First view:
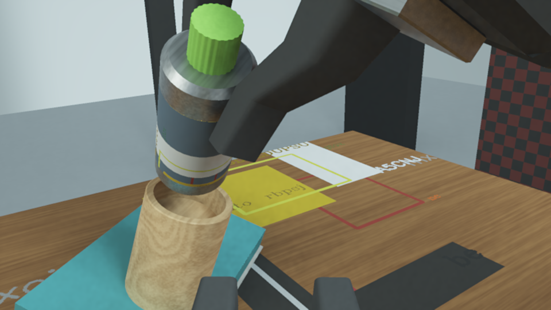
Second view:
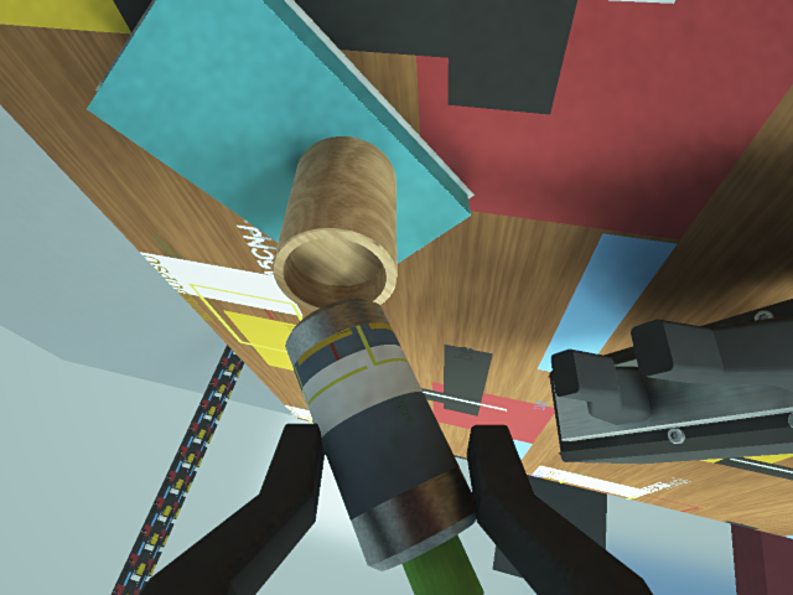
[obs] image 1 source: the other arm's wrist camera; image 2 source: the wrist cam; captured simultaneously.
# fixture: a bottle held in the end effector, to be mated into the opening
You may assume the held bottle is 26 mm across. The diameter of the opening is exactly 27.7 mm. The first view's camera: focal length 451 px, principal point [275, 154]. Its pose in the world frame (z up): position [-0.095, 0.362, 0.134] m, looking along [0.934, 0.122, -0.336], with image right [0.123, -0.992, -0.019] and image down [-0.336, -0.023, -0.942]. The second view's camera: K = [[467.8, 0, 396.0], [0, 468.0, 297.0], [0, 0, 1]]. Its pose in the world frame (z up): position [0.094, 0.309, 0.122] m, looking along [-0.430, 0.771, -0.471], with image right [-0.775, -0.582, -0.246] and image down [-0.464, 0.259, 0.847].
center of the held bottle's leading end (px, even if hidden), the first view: [191, 166]
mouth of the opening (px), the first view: [190, 196]
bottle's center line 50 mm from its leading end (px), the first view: [209, 70]
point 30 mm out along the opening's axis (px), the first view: [209, 126]
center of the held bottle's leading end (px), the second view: [332, 322]
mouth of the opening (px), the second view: [335, 277]
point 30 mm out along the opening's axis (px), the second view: [323, 371]
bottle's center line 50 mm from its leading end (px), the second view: [417, 520]
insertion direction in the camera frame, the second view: [0.00, -0.74, 0.67]
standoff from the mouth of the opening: 13 mm
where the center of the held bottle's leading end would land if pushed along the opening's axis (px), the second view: [336, 284]
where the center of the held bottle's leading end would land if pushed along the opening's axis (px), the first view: [183, 196]

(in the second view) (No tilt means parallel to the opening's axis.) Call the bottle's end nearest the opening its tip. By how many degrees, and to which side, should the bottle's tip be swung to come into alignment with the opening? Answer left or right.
27 degrees, right

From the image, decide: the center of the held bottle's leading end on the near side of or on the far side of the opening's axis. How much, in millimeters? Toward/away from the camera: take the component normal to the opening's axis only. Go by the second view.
far side, 3 mm

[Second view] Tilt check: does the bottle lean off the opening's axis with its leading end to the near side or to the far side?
near side

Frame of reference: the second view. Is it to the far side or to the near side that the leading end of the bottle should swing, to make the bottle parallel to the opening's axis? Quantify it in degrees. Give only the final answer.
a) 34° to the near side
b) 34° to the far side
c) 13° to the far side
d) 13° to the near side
c

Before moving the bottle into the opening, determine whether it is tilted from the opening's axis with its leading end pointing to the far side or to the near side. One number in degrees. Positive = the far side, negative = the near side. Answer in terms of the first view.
+30

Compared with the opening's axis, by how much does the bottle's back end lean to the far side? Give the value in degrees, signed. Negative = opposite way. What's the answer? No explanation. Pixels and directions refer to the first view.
-30
